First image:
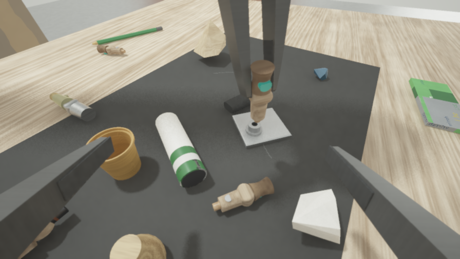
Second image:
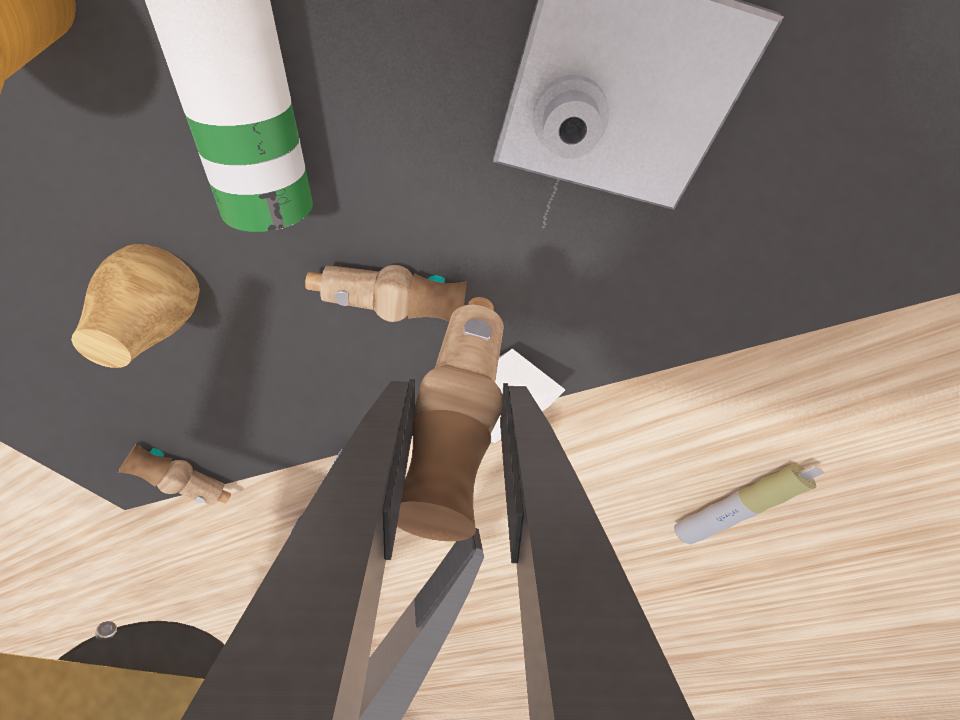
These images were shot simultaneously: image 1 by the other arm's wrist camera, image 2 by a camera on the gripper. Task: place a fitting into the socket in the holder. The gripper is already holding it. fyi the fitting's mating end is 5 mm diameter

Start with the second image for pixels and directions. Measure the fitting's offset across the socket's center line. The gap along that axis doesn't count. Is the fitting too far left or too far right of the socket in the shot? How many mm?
Left, 18.4 mm
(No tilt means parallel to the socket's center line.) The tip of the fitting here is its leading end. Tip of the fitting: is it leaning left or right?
Right.
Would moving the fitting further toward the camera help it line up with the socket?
Yes
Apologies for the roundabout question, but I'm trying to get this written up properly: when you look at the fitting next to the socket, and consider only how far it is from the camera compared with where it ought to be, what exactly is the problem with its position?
It's too far from the camera
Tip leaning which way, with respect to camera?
Toward the camera.
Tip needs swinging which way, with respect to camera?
Away from the camera.
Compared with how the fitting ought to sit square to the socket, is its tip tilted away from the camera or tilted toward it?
Toward it
